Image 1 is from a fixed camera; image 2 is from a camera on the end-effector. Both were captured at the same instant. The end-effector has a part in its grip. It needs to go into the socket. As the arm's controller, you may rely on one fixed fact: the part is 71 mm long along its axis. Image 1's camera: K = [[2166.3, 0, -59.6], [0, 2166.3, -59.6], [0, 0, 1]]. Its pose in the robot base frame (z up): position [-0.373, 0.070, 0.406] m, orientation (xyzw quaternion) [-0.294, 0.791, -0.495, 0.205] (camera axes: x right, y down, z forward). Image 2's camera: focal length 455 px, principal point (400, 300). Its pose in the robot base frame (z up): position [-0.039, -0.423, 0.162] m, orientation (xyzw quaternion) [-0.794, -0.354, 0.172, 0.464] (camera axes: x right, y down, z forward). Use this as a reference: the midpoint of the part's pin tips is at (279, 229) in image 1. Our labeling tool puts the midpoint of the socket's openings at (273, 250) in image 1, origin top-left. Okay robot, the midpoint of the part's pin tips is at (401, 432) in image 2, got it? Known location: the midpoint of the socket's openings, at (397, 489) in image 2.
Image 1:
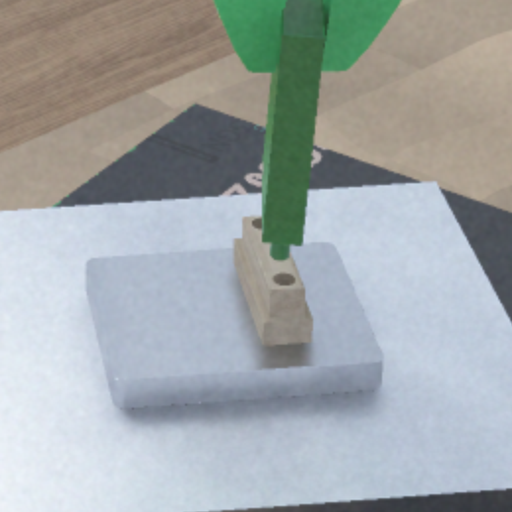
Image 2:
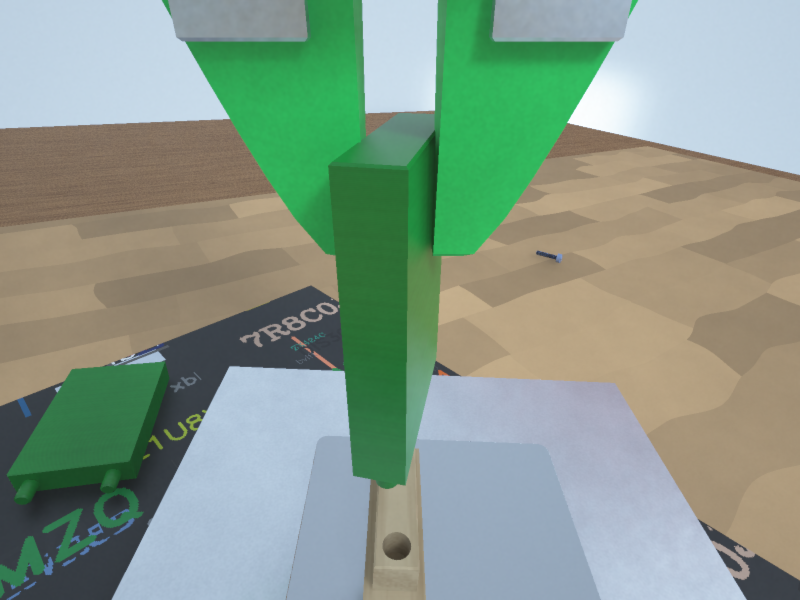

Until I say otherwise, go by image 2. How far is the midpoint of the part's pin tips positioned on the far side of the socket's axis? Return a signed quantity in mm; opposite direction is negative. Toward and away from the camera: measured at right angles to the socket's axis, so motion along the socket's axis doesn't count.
+7.4
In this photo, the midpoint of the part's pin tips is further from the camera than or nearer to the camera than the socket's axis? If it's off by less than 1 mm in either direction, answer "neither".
further
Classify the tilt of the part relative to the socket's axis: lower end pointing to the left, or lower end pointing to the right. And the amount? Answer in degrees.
3° right
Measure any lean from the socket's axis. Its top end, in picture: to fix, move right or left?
right
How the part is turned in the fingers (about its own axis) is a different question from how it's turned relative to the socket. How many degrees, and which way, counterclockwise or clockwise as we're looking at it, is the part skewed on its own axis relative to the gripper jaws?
12 degrees clockwise
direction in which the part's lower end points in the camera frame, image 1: [-0.02, 0.91, 0.42]
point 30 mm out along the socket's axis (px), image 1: (276, 159)
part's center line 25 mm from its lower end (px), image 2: (401, 351)
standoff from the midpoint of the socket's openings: 12.1 mm
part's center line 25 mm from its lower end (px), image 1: (287, 150)
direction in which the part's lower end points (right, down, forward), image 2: [0.00, 0.86, 0.51]
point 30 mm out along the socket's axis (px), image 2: (404, 399)
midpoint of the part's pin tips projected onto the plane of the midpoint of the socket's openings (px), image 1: (277, 265)
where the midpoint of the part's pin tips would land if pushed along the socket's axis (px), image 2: (398, 465)
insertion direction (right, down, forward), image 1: [0.03, 0.90, 0.43]
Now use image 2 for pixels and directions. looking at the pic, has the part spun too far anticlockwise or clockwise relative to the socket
clockwise
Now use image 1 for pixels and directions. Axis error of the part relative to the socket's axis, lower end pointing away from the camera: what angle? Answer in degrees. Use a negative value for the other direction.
-1
